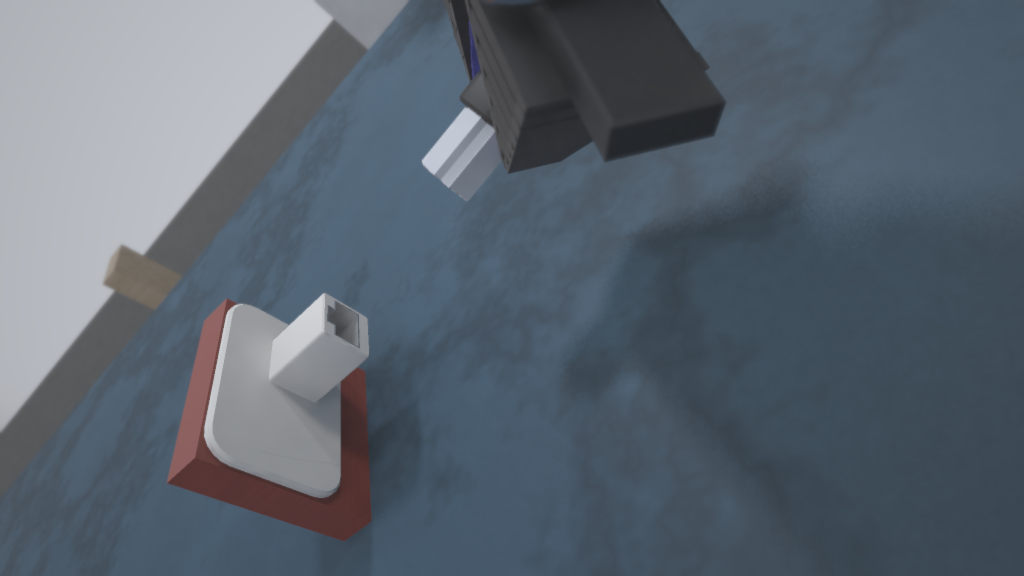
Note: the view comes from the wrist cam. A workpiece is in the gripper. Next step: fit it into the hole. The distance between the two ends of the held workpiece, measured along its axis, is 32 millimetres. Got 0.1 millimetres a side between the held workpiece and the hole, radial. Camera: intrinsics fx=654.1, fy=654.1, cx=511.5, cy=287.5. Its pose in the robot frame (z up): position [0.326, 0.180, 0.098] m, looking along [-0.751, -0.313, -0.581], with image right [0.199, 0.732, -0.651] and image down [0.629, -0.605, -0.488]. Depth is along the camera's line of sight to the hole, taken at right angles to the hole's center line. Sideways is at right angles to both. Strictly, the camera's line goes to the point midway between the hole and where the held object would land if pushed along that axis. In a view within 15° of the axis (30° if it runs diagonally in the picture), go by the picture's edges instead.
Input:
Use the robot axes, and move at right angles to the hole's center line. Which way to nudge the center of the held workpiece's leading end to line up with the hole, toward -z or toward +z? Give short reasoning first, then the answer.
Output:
Move toward the bottom of the picture ≈ 8.8 mm, along [0.47, 0.00, -0.88]
Move further from the camera ≈ 9.3 mm, along [-0.88, 0.00, -0.47]
z: 8.8 × -0.88 + 9.3 × -0.47 = -12.1 mm
So: -z
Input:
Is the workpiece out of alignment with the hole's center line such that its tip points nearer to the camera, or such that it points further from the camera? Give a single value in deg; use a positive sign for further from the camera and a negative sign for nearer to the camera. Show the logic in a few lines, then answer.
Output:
Tip at (444, 181)
10 mm back along its center line: (474, 144)
If it were straight, that would be at (478, 149)
The difference has a component of 2.4 px further from the camera
At about 1.07 px/mm, that's 2.4 / 1.07 = 2.2 mm
Its rear end leans asin(2.2 / 10) = 13° that way, so its tip points nearer to the camera
So: -13
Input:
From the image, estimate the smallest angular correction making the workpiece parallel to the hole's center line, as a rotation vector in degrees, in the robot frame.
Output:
[-1, 0, -15]
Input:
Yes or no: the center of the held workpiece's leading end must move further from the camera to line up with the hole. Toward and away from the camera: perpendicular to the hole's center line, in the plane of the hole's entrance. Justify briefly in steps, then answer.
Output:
Tip at (444, 181), hole at (347, 324)
Gap along the axis ≈ 45.9 mm
Pushed straight in, it lands at (305, 311)
Its miss has a component of 21.1 px nearer to the camera
Scale that way ≈ 2.26 px/mm
Offset = 21.1 / 2.26 = 9.3 mm
So: Yes
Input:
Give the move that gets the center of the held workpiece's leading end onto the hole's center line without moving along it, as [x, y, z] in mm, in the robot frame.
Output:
[-4.1, 0.0, -12.2]
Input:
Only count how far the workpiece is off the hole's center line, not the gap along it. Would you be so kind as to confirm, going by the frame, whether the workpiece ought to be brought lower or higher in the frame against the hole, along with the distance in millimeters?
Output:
Lower, 8.8 mm
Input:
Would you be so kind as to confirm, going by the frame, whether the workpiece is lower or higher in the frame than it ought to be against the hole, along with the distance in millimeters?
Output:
Higher, 8.8 mm
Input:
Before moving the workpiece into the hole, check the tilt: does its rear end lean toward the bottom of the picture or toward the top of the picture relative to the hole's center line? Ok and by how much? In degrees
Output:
Up, 8°
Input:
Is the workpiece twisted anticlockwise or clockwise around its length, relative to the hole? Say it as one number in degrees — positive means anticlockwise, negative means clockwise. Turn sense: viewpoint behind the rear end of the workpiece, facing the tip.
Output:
+17
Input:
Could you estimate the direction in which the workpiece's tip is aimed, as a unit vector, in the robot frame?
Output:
[0.26, -0.96, -0.01]
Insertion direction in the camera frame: [-0.73, 0.61, 0.31]
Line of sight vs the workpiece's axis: 87°
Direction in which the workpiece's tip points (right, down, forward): [-0.65, 0.75, 0.11]
